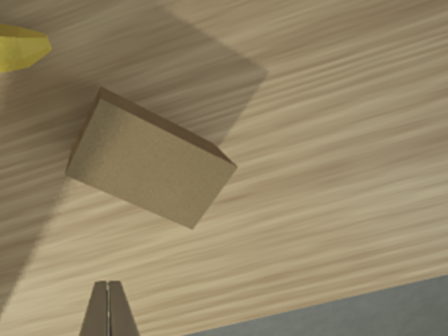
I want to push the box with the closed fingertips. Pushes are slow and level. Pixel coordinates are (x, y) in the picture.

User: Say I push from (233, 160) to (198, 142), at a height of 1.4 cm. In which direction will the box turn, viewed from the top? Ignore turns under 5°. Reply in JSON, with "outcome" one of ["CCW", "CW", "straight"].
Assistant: {"outcome": "CCW"}
